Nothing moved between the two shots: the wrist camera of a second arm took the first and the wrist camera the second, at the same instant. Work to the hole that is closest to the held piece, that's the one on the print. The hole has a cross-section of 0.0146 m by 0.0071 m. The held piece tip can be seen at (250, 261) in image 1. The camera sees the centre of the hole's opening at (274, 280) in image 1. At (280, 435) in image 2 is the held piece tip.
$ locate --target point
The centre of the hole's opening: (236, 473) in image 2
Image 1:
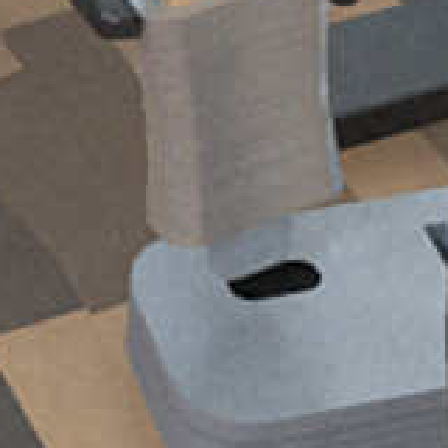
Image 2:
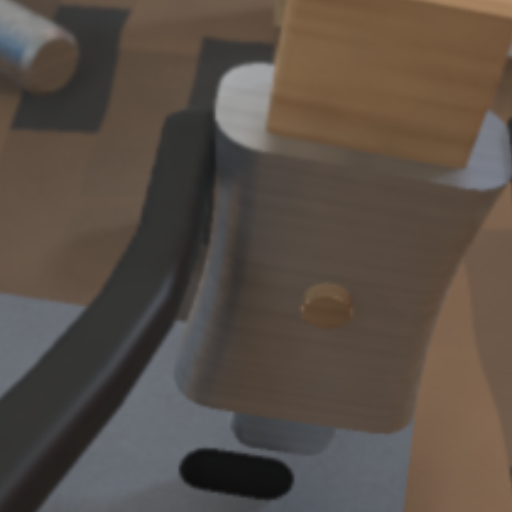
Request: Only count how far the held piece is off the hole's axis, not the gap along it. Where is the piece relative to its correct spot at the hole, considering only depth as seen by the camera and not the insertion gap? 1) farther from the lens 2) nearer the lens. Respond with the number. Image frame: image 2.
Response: 1
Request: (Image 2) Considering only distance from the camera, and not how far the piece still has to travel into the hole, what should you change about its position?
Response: Move it closer to the camera
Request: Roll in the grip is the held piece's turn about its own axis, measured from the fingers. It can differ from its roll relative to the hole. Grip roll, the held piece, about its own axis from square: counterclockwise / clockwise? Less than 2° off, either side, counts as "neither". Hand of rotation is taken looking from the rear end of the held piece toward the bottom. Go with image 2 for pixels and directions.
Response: neither
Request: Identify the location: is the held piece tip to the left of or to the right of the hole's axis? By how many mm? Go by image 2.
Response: right, 5.2 mm
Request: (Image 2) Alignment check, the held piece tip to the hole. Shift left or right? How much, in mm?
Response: left, 5.2 mm
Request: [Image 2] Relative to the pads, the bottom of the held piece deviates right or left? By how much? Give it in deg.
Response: left, 11°
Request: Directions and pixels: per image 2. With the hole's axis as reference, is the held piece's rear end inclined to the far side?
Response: no
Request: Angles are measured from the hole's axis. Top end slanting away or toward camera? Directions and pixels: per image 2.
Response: toward
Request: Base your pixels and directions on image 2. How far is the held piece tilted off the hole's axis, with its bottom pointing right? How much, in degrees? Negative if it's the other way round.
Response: -7
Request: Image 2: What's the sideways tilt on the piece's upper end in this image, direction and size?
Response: Right, 7°
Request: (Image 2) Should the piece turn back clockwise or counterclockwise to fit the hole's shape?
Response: clockwise
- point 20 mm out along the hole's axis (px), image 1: (289, 178)
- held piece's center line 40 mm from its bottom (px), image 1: (231, 30)
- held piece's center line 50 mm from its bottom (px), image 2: (369, 117)
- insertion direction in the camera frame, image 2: [-0.08, 0.81, 0.59]
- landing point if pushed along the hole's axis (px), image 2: (278, 470)
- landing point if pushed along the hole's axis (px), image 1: (246, 292)
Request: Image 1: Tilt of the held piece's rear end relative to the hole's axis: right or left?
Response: left
